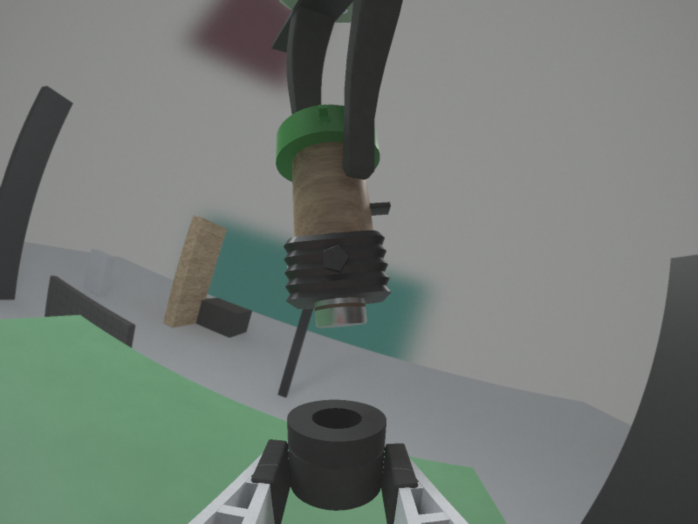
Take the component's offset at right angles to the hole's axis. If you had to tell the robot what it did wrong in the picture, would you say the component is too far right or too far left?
I'd say it's too far right.
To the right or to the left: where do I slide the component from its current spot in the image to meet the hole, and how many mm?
To the left, 0.8 mm
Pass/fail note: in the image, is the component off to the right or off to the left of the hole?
Off to the right
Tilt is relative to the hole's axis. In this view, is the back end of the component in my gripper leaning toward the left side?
Yes
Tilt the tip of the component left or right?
Left
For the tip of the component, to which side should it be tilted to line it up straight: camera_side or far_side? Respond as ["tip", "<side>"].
["tip", "far_side"]
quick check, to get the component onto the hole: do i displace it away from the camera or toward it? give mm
toward the camera, 1.3 mm
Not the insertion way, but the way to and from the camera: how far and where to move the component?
1.3 mm closer to the camera
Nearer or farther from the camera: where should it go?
nearer
